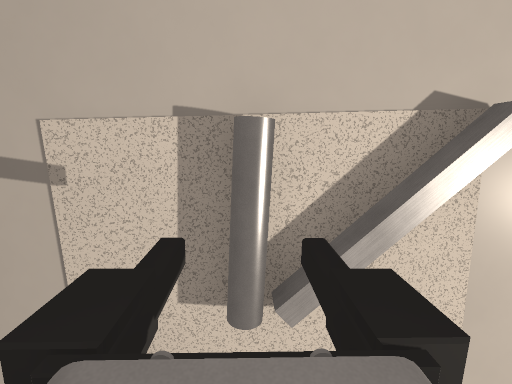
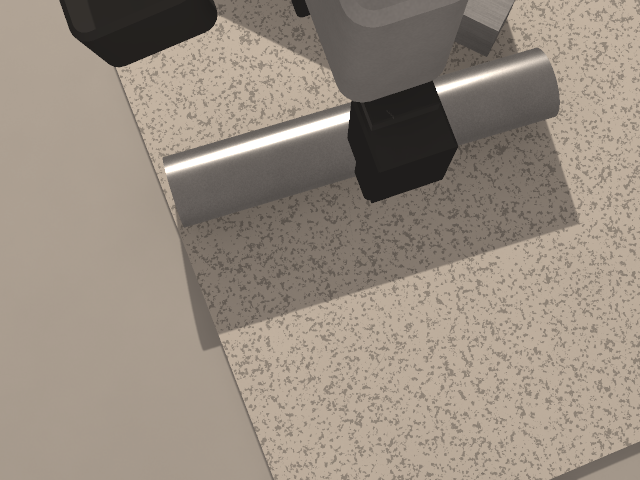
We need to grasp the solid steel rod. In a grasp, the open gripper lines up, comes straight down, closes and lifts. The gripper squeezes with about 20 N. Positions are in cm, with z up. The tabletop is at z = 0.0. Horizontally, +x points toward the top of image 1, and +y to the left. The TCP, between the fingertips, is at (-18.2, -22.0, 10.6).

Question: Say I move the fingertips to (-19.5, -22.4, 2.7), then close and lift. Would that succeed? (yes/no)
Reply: no
